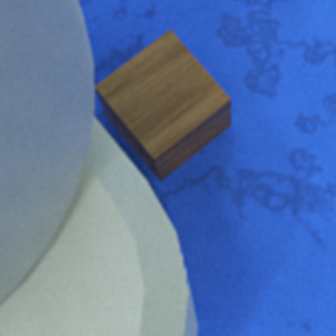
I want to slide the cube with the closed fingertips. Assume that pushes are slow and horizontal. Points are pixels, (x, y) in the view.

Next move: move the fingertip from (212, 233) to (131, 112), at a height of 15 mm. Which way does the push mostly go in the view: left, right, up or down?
up

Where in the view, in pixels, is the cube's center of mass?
(165, 106)

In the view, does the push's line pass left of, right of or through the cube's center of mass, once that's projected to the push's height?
Left of it

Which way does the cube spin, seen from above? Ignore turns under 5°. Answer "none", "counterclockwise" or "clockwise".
clockwise
